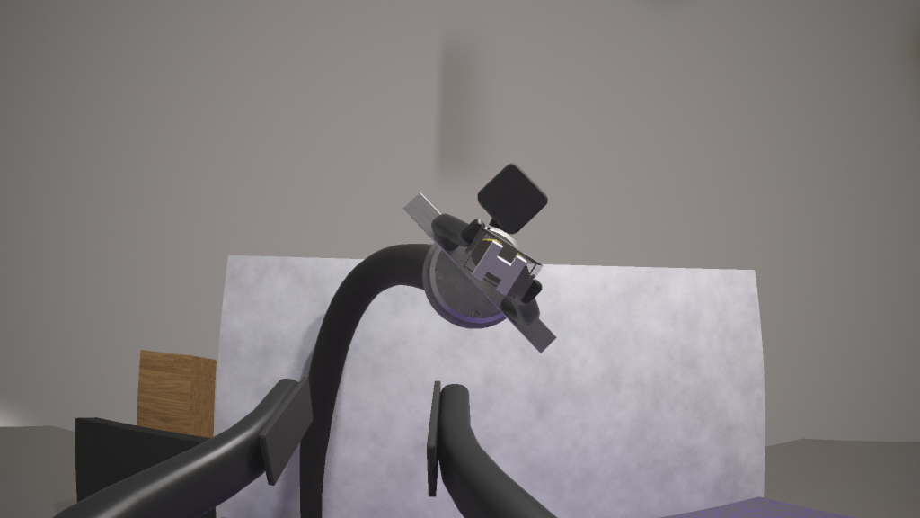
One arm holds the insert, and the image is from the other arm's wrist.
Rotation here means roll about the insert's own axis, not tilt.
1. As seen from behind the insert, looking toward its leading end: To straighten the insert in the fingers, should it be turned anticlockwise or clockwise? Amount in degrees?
15 deg anticlockwise

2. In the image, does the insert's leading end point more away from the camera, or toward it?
toward

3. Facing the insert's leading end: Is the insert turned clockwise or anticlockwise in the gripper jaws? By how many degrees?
15 deg anticlockwise

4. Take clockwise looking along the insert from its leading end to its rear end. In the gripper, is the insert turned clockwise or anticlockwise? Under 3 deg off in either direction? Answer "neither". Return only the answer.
anticlockwise
